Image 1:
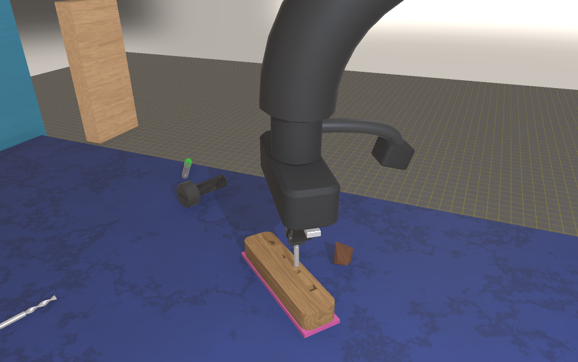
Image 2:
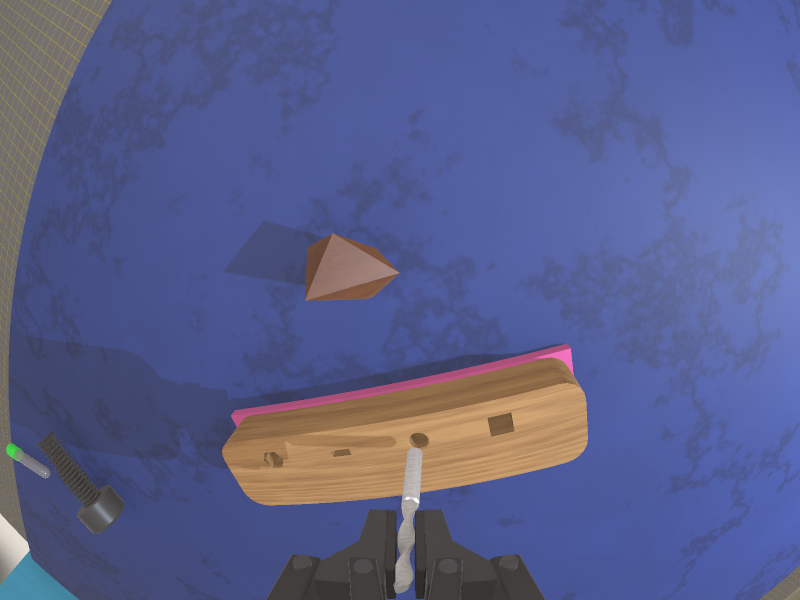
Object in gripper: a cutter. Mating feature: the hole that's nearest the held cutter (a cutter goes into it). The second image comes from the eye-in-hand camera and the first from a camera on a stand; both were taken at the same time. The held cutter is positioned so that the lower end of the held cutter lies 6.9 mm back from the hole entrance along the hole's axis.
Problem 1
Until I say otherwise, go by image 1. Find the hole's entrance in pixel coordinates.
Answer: (296,271)
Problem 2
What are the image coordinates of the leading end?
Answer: (296,265)
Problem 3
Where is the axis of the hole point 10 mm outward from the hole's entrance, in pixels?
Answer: (296,263)
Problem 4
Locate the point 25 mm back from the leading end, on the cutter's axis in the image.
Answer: (296,247)
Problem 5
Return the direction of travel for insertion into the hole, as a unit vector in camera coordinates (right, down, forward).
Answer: [0.01, 0.89, 0.45]
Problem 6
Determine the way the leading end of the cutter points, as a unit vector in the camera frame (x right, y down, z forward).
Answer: [0.01, 0.89, 0.45]
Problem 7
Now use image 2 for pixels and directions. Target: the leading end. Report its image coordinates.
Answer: (415,452)
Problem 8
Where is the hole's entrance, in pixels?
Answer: (418,441)
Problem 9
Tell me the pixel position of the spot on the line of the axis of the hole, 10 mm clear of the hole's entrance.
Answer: (417,458)
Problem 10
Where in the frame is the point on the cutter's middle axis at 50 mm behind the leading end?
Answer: (404,564)
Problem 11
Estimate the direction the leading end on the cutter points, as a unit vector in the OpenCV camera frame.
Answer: [0.07, -0.30, 0.95]
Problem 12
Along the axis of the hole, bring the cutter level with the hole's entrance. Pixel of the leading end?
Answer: (416,441)
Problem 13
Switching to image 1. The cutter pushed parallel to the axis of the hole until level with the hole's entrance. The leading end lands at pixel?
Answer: (296,270)
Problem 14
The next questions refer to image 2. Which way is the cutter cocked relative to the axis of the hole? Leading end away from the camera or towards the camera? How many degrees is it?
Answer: 0 degrees
